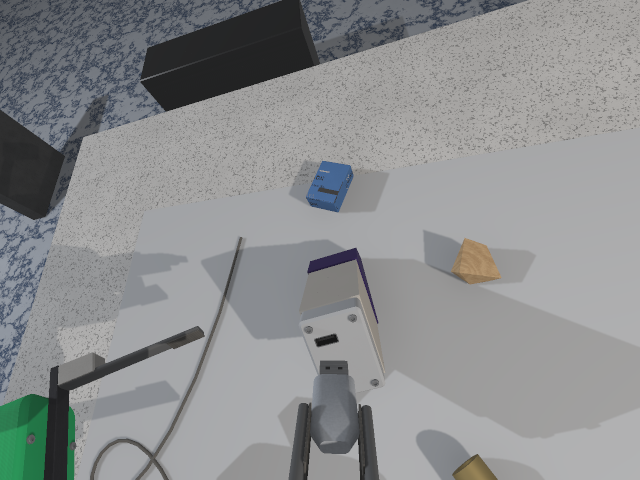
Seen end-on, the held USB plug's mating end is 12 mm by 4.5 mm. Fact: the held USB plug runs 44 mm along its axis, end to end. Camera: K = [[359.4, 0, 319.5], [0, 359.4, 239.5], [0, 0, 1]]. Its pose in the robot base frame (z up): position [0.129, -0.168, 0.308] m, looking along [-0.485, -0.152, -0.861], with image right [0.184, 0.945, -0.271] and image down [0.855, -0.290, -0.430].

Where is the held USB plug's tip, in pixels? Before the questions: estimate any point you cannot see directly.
(333, 364)

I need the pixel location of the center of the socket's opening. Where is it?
(326, 340)

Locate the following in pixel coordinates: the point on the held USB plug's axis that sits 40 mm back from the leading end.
(334, 437)

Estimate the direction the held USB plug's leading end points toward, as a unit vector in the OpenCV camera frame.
[0.03, -0.26, 0.96]

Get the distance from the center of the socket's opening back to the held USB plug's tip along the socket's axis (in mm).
45 mm

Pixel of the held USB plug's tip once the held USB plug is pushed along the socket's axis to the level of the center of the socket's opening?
(336, 314)

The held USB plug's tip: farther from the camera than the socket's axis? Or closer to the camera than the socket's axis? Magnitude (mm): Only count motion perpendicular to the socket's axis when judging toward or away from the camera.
Closer, 17 mm

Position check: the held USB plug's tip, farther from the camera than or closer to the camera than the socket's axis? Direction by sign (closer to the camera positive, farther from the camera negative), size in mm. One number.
17

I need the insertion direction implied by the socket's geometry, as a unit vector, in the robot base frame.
[-0.69, 0.00, -0.72]

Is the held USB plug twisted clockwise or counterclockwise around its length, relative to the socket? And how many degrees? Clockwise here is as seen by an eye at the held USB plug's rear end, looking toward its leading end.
Clockwise, 19°

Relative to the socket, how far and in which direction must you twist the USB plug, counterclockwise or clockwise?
Twist it 19° counterclockwise.

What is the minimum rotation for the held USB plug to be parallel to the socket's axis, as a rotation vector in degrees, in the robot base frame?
[2, 0, -2]

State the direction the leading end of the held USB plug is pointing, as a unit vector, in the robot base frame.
[-0.69, -0.05, -0.73]
